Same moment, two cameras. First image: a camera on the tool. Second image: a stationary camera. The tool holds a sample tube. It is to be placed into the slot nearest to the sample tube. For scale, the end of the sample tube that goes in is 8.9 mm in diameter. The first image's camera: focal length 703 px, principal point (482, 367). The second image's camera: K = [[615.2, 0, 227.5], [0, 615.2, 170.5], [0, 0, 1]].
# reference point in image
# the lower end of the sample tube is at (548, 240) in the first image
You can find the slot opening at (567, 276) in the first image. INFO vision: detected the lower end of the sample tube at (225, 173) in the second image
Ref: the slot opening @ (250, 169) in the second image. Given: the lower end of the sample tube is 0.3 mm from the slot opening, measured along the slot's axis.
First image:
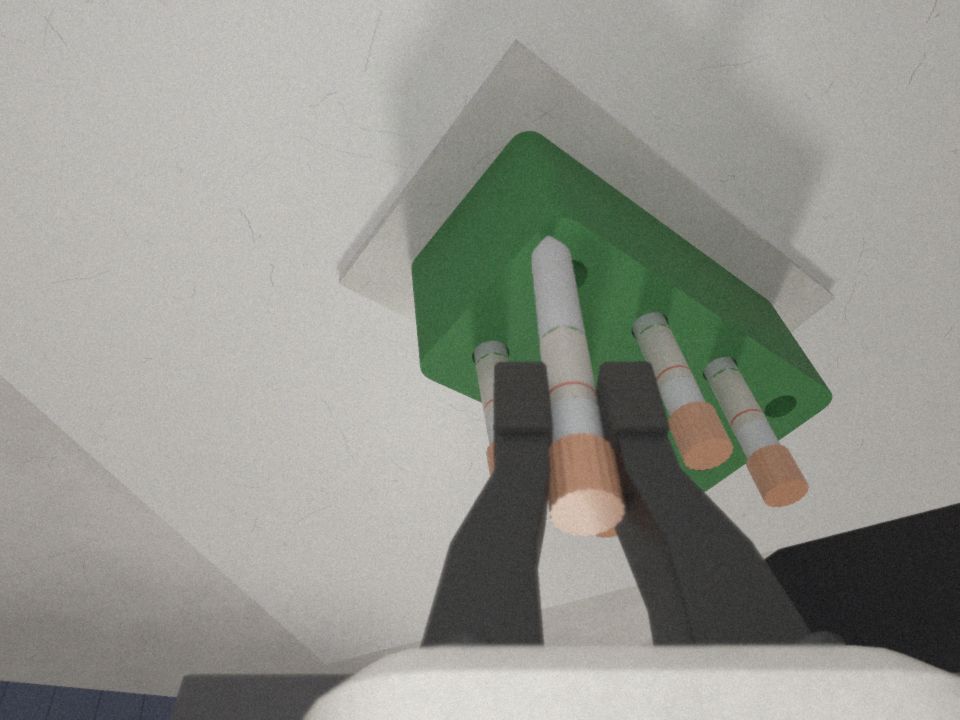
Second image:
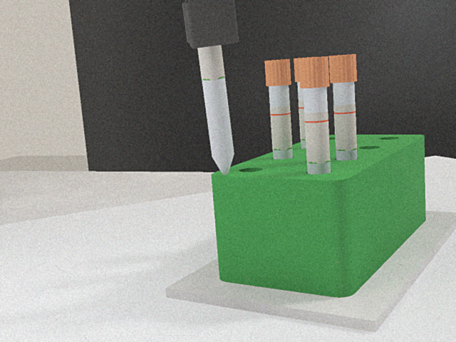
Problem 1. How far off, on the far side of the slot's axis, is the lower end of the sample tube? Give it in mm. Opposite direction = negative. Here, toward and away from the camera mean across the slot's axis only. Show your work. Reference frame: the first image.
The first image: tip at (548, 240), slot at (567, 276)
The second image: tip at (225, 173), slot at (250, 169)
Let g be the gap along the axis, d the offset away from the first image's camera, and s the offset to the right in the first image
s ≈ -1.4 mm
In the first image it looks -9.6 mm out along the axis: 0.63 g + 0.78 d = -9.6
In the second image it looks -0.9 mm out along the axis: 0.98 g + 0.08 d + 0.15 s = -0.9
Solving: g = 0.3 mm, d = -12.6 mm
Final answer: -12.6
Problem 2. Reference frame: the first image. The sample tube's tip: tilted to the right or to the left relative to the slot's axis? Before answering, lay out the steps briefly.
Tip at (548, 240)
50 mm back along its center line: (568, 381)
If it were straight, that would be at (600, 391)
The difference has a component of 26.7 px to the left
At about 5.52 px/mm, that's 26.7 / 5.52 = 4.8 mm
Its rear end leans asin(4.8 / 50) = 6° that way, so its tip points to the right
Final answer: Right
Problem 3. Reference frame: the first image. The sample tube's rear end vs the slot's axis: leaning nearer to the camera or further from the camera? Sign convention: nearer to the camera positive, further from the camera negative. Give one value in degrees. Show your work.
If it were straight, the sample tube would be seen about 36° from end-on
It's seen about 31° from end-on
Its rear end leans 36 - 31 = 5° nearer to the camera, so its tip points further from the camera
Final answer: 5
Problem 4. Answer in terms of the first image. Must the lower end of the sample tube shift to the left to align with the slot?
No
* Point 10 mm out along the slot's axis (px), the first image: (576, 301)
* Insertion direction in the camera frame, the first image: [-0.12, -0.69, 0.72]
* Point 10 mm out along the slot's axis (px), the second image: (249, 146)
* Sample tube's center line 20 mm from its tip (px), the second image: (219, 126)
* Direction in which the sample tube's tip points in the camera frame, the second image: [0.12, 0.95, 0.30]
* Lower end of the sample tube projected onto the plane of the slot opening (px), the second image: (225, 174)
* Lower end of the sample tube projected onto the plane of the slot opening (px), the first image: (548, 239)
